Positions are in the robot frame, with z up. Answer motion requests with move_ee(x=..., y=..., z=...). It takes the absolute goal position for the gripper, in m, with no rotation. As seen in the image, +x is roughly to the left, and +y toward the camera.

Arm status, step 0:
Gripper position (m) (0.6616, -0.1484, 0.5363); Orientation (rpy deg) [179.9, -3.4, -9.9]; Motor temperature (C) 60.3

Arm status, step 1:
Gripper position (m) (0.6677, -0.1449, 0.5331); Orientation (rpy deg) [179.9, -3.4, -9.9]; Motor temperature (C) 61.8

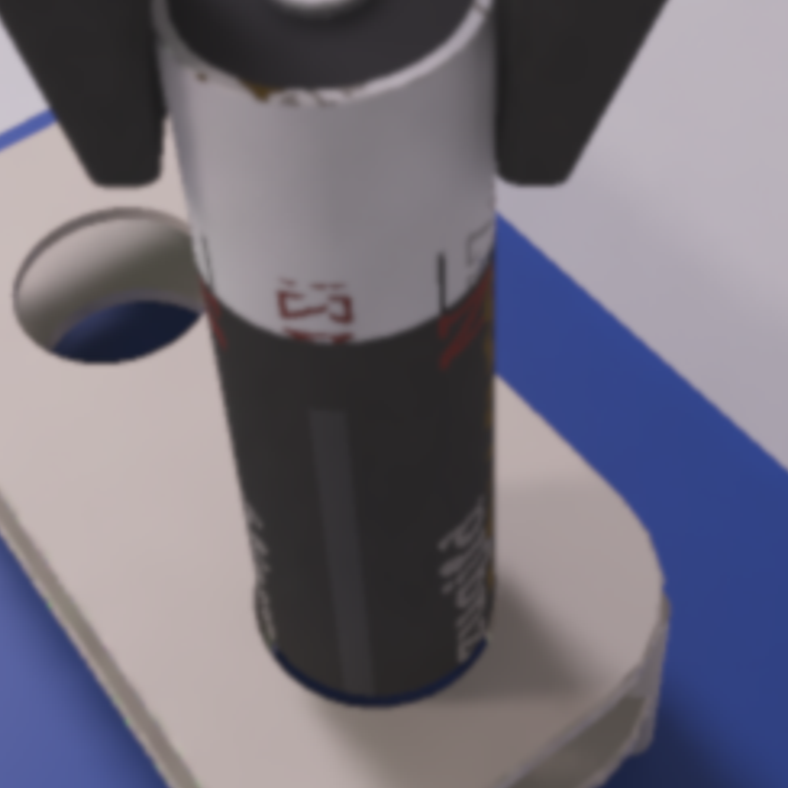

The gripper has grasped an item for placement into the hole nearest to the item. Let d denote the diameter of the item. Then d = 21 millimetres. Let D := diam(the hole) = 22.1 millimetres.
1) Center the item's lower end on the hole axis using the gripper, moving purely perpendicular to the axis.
move_ee(x=0.6678, y=-0.1453, z=0.5331)
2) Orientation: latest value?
[179.9, -3.4, -9.9]
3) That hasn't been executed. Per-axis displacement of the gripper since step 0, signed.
(0.0061, 0.0035, -0.0032)
